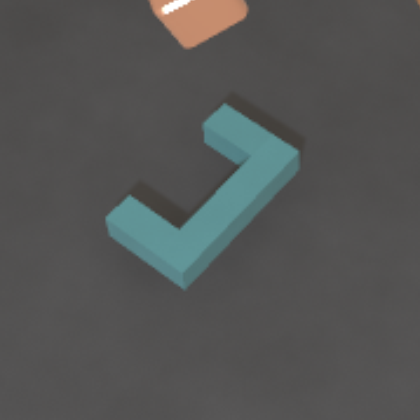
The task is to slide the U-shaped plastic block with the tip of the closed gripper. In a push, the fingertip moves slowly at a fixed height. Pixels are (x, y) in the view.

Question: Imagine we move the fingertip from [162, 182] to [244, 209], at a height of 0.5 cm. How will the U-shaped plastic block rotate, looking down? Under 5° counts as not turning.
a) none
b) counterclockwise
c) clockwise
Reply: a

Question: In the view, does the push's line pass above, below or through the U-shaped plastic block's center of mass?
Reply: Through it

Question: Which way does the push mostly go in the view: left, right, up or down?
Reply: right
